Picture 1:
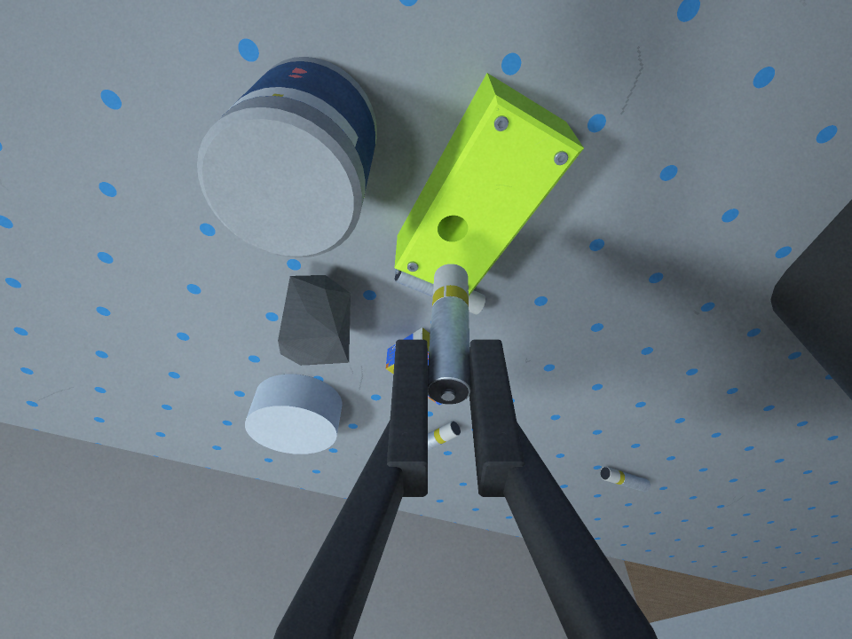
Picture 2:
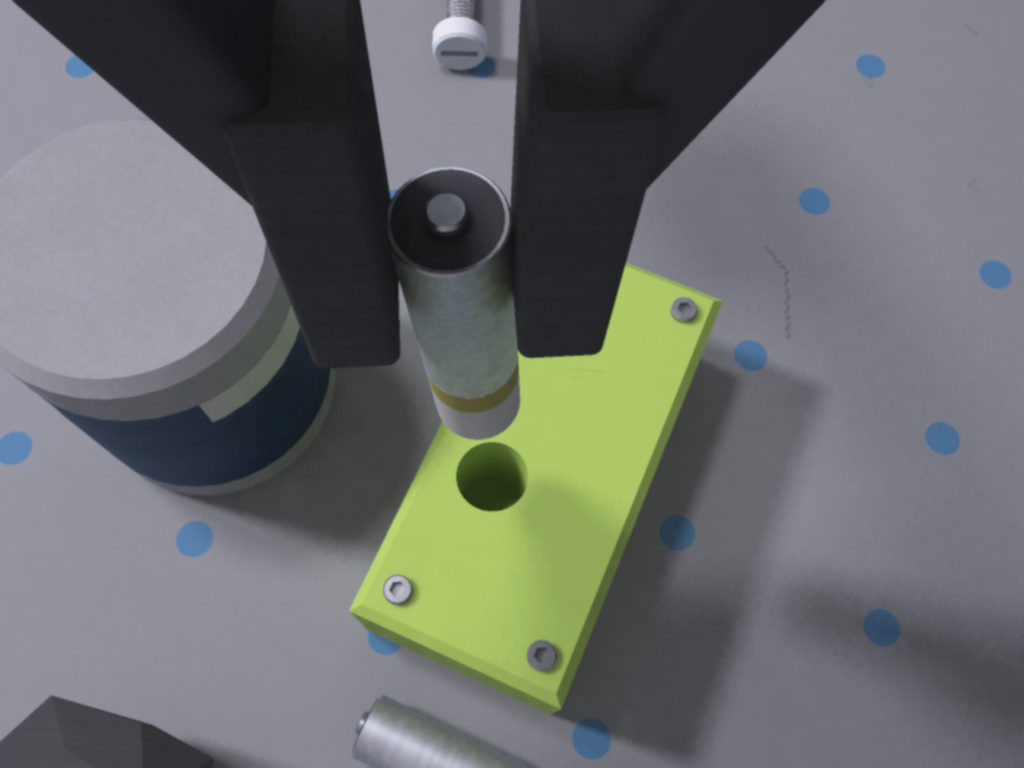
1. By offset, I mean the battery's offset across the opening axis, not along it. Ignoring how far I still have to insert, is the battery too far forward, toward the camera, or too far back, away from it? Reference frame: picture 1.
It's too far forward.
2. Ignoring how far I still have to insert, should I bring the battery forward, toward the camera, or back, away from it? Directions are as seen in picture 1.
I should bring it back.
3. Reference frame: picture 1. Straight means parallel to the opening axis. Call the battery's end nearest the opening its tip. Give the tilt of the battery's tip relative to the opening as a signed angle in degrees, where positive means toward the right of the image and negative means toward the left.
+3°
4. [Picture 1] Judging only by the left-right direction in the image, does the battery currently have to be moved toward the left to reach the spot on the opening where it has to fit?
No
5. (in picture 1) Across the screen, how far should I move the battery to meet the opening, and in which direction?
2 mm to the right
